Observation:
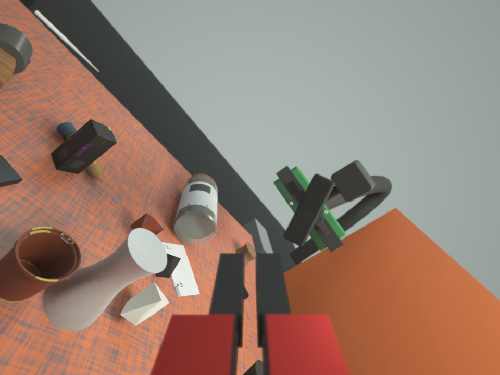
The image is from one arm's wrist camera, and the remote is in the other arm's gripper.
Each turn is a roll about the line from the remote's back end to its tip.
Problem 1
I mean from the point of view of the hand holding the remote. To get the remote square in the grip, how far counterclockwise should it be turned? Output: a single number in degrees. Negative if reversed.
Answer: 29
